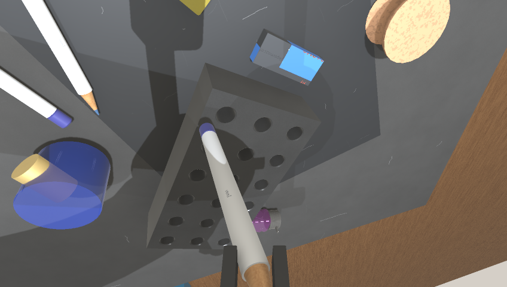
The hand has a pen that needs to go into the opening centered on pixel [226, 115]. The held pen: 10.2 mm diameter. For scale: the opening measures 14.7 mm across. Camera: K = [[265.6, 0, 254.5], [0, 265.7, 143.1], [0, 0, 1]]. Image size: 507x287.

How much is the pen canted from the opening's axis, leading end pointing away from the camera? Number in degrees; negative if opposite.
9
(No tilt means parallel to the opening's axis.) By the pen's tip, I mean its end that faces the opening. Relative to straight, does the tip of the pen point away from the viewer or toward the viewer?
away
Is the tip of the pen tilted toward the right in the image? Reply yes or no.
no
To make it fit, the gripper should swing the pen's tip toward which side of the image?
Right
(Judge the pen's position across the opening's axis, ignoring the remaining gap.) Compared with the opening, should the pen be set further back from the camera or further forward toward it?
Further back
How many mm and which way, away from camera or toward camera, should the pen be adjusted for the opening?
4 mm away from the camera.
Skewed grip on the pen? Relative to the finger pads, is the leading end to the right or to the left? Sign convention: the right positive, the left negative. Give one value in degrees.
-18
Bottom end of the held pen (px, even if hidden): [206, 128]
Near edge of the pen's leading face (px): [204, 123]
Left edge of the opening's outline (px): [216, 118]
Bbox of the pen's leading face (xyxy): [200, 123, 212, 134]
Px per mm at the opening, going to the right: 1.3
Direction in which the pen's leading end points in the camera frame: [-0.30, -0.48, 0.83]
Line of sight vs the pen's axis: 27 deg
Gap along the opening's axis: 15 mm
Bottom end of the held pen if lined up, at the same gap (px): [229, 127]
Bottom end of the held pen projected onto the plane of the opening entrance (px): [203, 116]
